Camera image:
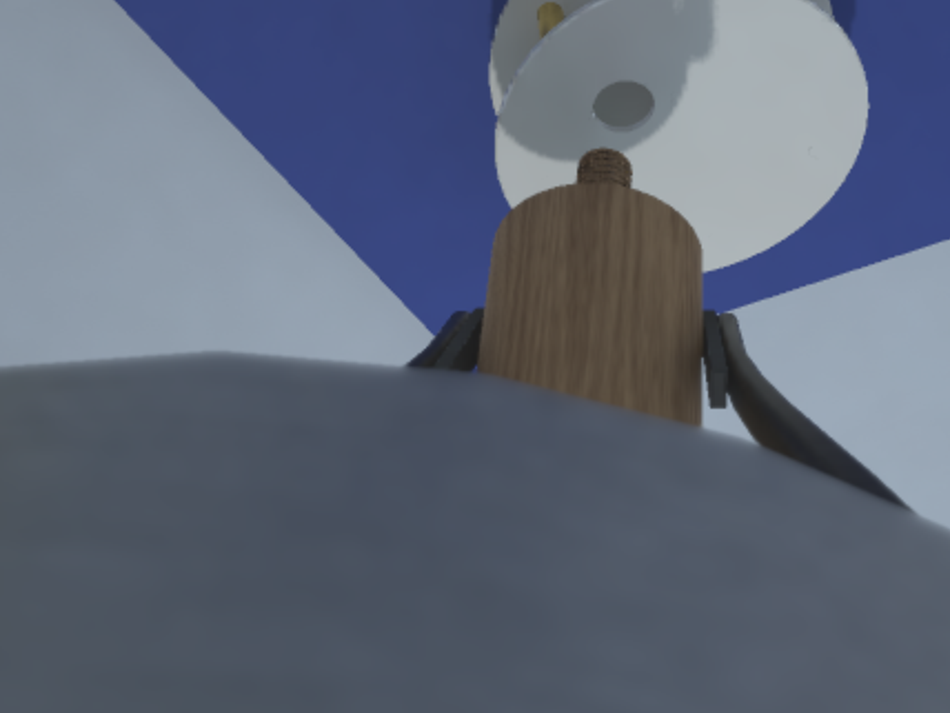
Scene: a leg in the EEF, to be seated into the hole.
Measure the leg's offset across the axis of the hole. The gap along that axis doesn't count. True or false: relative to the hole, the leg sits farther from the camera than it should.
True
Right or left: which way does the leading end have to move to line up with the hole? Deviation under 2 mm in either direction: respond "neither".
right
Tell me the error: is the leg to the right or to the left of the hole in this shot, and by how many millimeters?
To the left, 5.4 millimeters
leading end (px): [605, 168]
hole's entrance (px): [623, 107]
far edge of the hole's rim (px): [628, 131]
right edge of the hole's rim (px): [654, 101]
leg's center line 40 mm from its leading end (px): [592, 348]
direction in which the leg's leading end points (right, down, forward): [-0.01, -0.80, 0.60]
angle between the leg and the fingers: 34°
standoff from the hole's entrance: 8.1 mm
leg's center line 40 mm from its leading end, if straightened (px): [637, 347]
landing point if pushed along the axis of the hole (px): [599, 138]
